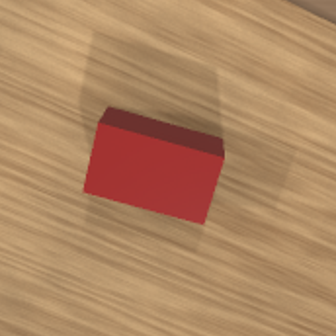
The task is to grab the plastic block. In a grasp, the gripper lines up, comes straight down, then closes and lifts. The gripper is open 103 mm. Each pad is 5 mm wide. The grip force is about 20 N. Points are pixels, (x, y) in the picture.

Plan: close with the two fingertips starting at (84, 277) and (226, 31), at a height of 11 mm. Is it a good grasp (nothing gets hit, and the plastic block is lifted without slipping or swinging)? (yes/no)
yes
